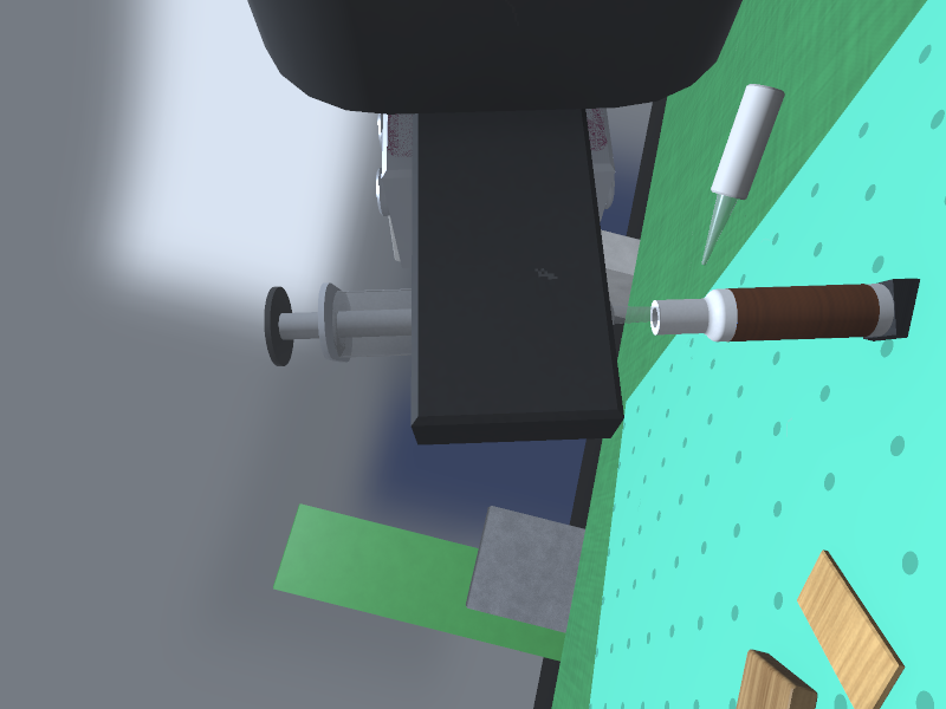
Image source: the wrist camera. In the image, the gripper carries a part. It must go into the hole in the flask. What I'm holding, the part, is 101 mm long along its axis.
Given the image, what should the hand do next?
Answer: Shift the part 0.0011 m down in the image and 0.0097 m away from the camera. Then slide it straight in.
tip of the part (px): (659, 313)
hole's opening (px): (654, 317)
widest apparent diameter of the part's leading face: 14 px
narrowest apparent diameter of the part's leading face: 4 px
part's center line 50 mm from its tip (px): (471, 320)
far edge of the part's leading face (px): (657, 313)
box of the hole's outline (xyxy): [652, 307, 657, 327]
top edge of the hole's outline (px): (654, 307)
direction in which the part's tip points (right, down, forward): [1.00, -0.03, 0.01]
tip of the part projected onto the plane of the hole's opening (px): (665, 313)
